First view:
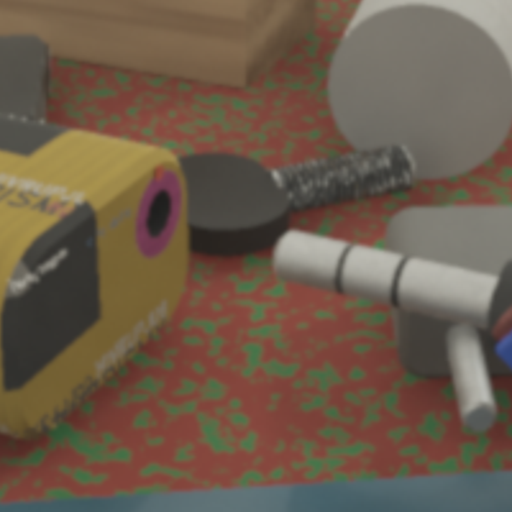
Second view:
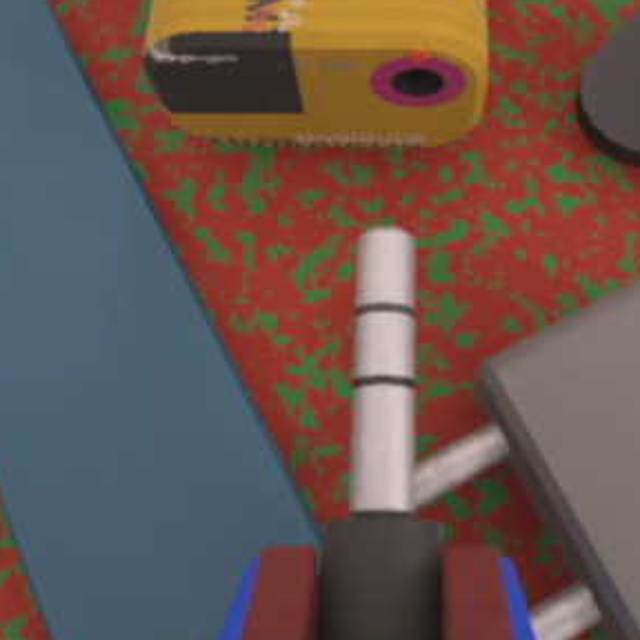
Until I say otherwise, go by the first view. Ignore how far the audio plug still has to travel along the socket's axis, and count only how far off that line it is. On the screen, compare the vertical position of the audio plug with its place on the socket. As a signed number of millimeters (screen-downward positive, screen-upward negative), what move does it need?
-1.4 mm
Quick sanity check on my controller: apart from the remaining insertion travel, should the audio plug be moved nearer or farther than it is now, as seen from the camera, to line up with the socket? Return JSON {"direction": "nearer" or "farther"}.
{"direction": "farther"}
